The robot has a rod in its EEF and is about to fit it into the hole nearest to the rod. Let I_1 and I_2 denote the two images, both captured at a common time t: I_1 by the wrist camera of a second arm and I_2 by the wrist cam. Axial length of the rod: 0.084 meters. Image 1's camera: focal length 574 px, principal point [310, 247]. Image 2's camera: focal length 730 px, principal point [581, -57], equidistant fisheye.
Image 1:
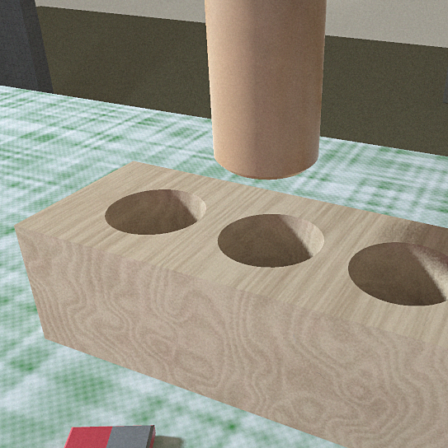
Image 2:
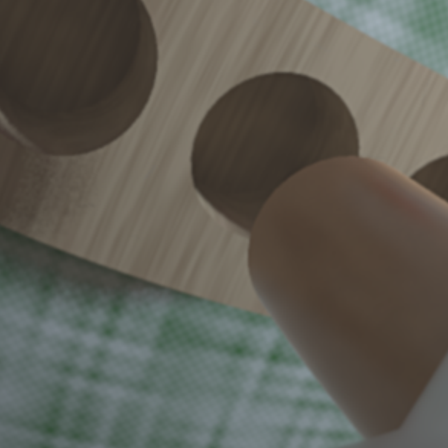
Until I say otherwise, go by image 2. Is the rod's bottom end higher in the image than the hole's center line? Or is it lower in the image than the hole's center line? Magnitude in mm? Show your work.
Tip at [337, 245], hole at [278, 159]
Gap along the axis ≈ 19.2 mm
Pushed straight in, it lands at [283, 184]
Its miss has a component of 25.4 px toward the bottom of the picture
Scale that way ≈ 6.38 px/mm
Offset = 25.4 / 6.38 = 4.0 mm
Answer: Lower, 4.0 mm

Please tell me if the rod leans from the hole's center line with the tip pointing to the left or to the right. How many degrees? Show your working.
Tip at [337, 245]
20 mm back along its center line: [419, 322]
If it were straight, that would be at [421, 331]
The difference has a component of 0.3 px to the left
At about 9.22 px/mm, that's 0.3 / 9.22 = 0.0 mm
Its back end leans asin(0.0 / 20) = 0° that way
Answer: 0°

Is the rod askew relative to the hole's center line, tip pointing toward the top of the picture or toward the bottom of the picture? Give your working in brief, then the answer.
Tip at [337, 245]
20 mm back along its center line: [419, 322]
If it were straight, that would be at [421, 331]
The difference has a component of 9.0 px toward the top of the picture
At about 7.59 px/mm, that's 9.0 / 7.59 = 1.2 mm
Its back end leans asin(1.2 / 20) = 3° that way, so its tip points toward the bottom of the picture
Answer: Down

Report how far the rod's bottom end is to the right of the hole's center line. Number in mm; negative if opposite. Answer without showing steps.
0.3

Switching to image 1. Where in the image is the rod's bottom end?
[266, 158]

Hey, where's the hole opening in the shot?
[271, 238]

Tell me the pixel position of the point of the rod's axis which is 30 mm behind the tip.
[266, 22]

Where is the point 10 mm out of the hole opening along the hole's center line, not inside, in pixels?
[270, 201]

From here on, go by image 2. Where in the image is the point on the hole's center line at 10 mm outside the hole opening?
[303, 187]

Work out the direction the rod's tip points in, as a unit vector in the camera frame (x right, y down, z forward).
[-0.66, -0.06, 0.75]

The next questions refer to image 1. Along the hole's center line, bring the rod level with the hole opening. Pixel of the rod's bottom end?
[267, 230]
